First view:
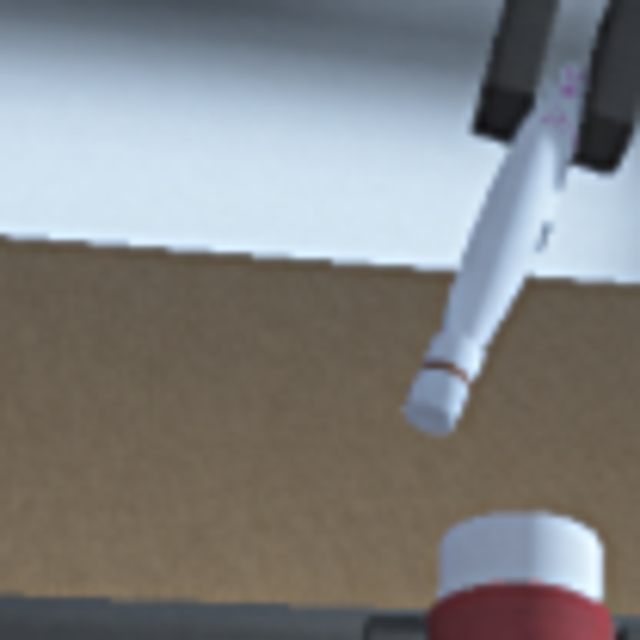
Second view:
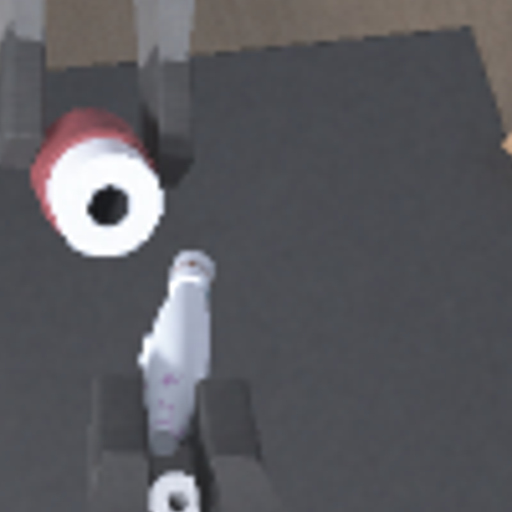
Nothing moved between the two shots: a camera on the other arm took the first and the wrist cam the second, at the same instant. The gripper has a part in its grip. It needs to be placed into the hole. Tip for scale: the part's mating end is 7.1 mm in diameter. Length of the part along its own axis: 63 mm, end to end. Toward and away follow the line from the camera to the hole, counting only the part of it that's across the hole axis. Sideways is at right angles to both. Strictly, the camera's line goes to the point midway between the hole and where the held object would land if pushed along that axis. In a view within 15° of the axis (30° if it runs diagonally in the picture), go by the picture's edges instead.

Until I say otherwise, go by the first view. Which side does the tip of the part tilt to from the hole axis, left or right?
Left
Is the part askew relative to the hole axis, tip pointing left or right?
Left
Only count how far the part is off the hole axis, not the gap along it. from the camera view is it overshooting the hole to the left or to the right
to the left
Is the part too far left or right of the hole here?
left
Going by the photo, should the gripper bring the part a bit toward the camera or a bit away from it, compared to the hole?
A bit toward the camera, 2 mm.
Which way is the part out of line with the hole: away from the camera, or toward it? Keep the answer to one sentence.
It is out of line away from the camera.
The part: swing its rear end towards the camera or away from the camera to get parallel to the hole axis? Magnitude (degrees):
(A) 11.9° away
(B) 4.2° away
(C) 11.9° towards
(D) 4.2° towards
D
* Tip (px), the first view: [428, 418]
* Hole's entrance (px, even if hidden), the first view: [518, 548]
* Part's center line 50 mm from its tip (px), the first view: [546, 142]
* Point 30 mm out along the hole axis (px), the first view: [522, 345]
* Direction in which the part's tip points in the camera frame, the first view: [-0.36, 0.86, -0.35]
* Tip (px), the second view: [193, 268]
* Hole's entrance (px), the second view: [109, 206]
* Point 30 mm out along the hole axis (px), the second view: [144, 270]
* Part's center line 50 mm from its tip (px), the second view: [170, 399]
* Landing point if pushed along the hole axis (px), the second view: [167, 226]
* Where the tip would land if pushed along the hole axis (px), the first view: [423, 553]
